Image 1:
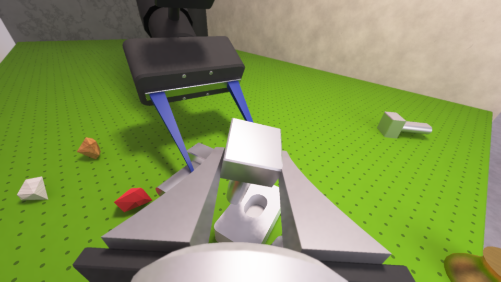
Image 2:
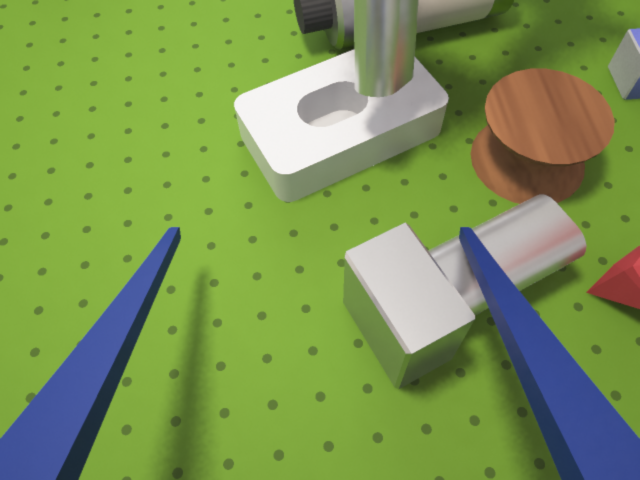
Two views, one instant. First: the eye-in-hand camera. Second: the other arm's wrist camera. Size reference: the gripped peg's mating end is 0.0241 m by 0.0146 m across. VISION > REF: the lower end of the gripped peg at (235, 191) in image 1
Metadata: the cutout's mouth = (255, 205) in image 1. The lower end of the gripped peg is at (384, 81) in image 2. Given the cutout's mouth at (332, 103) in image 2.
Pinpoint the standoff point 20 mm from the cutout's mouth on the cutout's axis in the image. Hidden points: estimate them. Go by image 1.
(257, 190)

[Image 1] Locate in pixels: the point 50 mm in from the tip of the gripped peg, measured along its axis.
(248, 159)

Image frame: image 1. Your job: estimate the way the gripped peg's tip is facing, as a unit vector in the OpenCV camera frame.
[-0.24, 0.63, 0.74]

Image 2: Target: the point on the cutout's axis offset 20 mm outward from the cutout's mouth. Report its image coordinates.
(332, 61)

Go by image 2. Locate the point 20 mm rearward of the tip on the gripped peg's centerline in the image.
(386, 19)

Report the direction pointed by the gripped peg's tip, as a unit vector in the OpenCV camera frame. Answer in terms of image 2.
[0.04, 0.75, 0.65]

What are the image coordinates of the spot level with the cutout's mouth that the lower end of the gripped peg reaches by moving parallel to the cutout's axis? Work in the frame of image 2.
(379, 121)

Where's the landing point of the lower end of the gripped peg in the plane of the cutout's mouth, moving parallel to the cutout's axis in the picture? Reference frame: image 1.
(235, 205)

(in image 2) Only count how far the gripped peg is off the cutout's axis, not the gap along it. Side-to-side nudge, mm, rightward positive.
-17.5 mm

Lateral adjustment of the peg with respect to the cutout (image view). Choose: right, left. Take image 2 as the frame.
Left

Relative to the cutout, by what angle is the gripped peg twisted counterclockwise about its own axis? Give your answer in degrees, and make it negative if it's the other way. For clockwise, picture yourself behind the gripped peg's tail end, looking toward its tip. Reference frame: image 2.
28

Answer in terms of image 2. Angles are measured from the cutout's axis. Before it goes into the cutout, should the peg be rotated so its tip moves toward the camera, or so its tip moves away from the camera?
It should be rotated so its tip moves away from the camera.

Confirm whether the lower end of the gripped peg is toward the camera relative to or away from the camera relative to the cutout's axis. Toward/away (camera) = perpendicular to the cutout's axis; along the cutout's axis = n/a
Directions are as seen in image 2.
toward

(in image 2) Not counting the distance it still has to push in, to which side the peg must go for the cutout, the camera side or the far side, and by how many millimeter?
To the far side, 7.9 mm.
